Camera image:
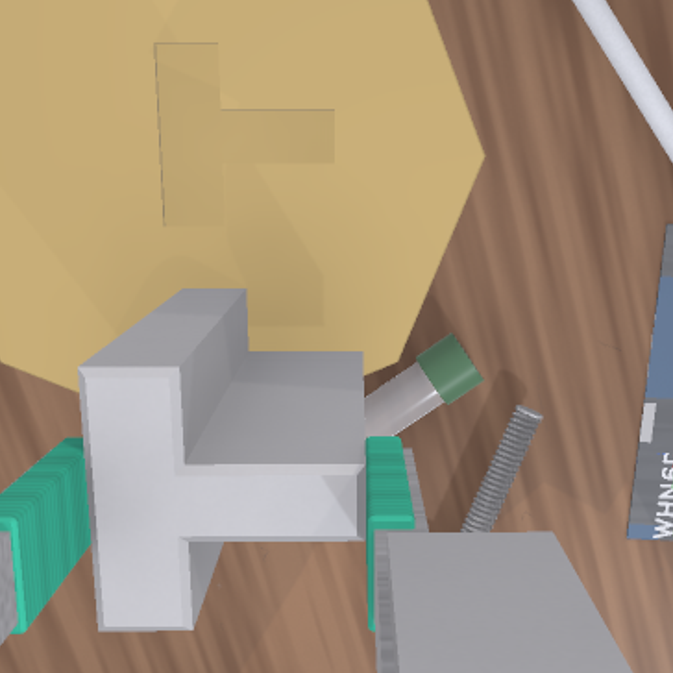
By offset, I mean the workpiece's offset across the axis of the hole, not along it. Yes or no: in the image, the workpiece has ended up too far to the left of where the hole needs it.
No
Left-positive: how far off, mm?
-6.0 mm
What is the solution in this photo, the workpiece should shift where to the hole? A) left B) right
A
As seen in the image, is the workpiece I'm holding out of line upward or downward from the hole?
downward
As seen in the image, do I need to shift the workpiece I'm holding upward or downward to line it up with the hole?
upward
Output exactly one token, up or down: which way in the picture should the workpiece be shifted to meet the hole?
up
